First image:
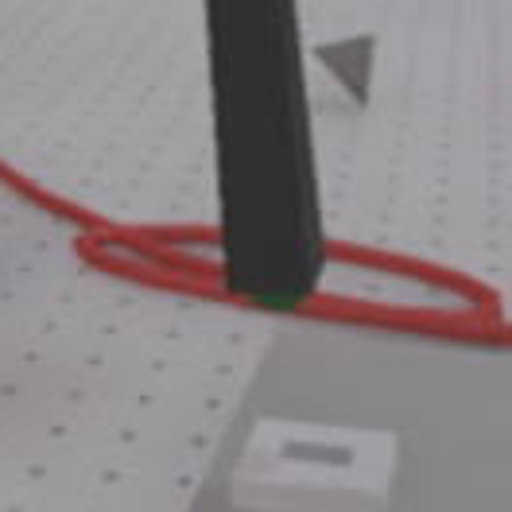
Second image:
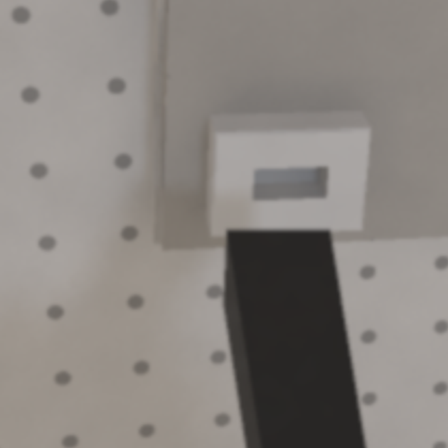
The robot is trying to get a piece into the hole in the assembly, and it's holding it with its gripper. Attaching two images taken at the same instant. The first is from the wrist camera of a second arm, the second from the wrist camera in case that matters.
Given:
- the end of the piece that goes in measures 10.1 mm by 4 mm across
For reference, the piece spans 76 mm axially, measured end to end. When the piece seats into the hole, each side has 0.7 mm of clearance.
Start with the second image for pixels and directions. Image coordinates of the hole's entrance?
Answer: x=290, y=183
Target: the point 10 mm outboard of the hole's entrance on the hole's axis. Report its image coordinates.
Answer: x=303, y=217
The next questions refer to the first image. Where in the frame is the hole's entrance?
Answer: x=317, y=453
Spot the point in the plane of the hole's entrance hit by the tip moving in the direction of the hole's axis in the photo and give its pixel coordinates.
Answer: x=280, y=434
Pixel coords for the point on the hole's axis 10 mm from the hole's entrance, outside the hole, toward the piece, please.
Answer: x=317, y=399
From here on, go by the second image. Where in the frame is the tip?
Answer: x=272, y=243
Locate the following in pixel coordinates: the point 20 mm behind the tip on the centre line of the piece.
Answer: x=288, y=340
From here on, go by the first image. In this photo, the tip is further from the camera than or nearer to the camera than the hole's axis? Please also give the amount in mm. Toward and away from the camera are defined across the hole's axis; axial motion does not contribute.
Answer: further, 5.5 mm
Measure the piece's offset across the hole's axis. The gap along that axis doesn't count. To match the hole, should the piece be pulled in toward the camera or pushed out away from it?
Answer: Pulled in
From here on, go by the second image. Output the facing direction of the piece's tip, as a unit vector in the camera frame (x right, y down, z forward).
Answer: [-0.10, -0.37, 0.92]
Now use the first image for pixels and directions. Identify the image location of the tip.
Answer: x=279, y=308
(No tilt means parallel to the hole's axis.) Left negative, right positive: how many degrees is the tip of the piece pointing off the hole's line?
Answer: 4.4°
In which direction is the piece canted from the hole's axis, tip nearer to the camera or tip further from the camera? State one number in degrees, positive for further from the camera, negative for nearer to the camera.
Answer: 1.3
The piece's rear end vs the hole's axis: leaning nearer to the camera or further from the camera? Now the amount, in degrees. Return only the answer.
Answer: nearer, 1.3°
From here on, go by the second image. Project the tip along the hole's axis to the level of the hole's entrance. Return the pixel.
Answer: x=247, y=161
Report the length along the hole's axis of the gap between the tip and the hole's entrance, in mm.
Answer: 23.1 mm
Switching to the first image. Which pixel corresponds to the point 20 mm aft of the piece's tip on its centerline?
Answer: x=268, y=186
